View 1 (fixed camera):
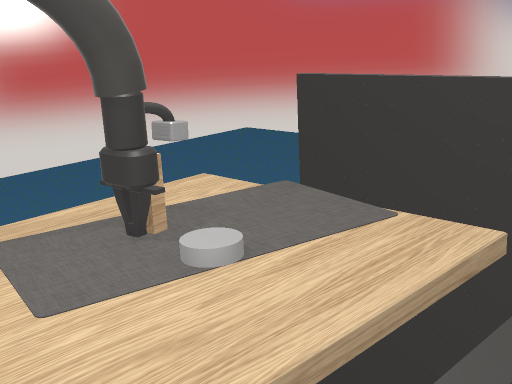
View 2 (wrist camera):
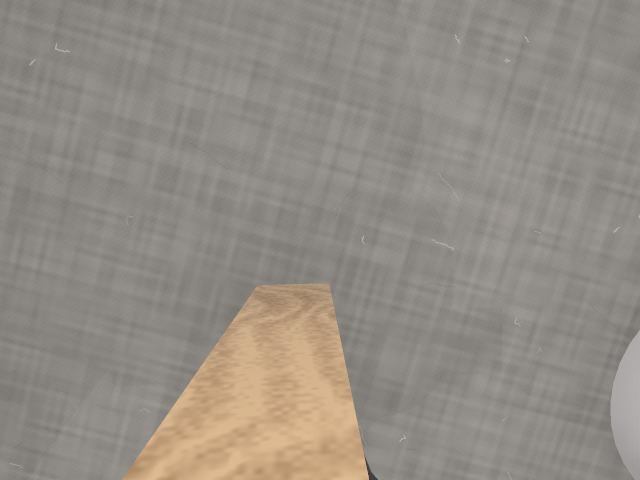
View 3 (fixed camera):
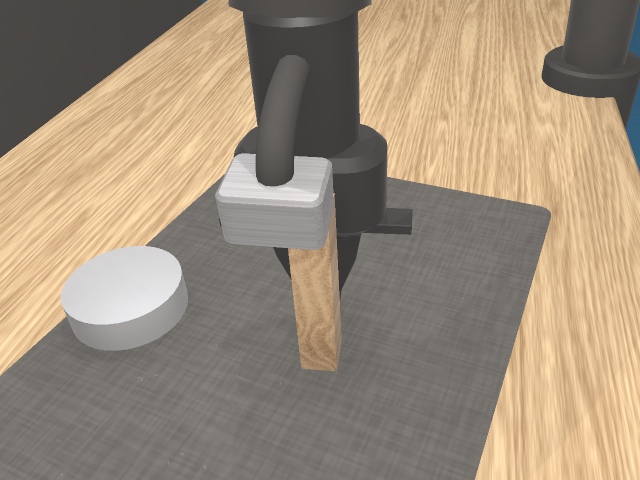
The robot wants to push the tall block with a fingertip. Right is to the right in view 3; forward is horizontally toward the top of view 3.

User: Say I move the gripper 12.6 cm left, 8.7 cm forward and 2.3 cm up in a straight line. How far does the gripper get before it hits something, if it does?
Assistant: All the way
